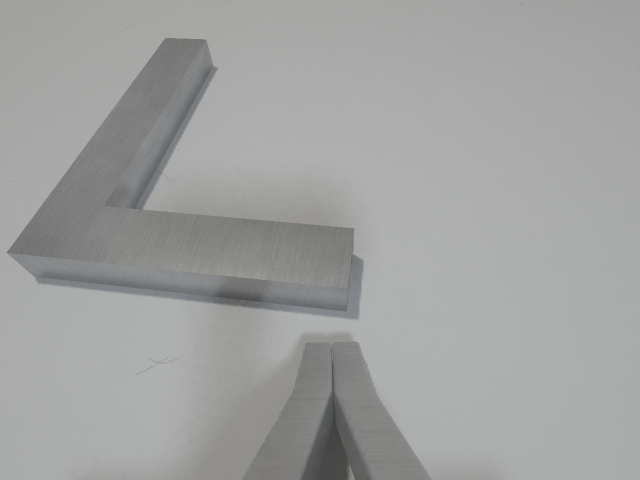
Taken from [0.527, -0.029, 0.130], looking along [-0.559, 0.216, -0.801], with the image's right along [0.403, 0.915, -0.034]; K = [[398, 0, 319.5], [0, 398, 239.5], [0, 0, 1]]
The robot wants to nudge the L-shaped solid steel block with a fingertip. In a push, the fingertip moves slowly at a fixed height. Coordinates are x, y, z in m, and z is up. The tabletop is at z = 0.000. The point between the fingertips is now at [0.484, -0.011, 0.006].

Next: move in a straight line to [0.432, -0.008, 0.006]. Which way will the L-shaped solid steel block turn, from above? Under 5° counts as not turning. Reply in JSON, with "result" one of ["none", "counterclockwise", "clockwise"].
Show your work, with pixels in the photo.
The push goes from [332, 358] to [284, 236].
In the photo, it goes mostly up.
The center of mass is at [164, 174]. Projected to the push's height, it's at [166, 178].
The push's line passes right of the center of mass.
Pushing up, right of the center of mass, turns it counterclockwise.
Answer: {"result": "counterclockwise"}
